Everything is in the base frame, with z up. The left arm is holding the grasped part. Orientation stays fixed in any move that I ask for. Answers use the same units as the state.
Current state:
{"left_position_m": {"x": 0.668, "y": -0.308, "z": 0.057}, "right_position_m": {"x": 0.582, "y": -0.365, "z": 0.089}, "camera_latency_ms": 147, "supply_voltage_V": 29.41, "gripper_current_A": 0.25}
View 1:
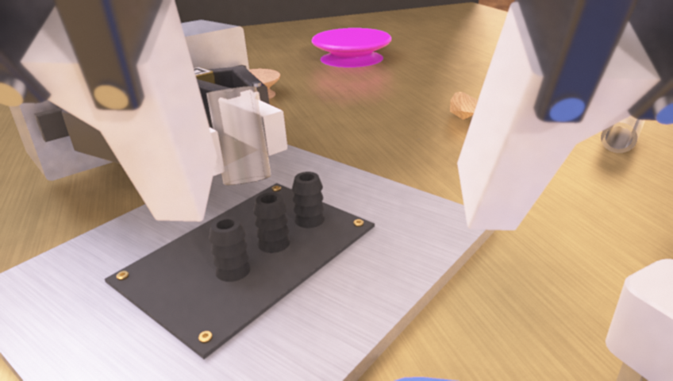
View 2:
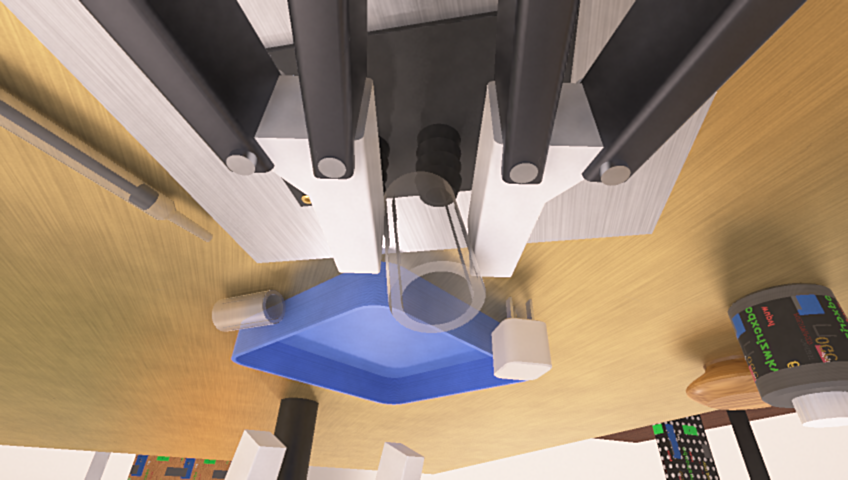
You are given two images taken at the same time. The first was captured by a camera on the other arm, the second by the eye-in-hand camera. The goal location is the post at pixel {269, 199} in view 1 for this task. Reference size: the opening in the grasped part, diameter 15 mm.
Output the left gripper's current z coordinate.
0.057 m
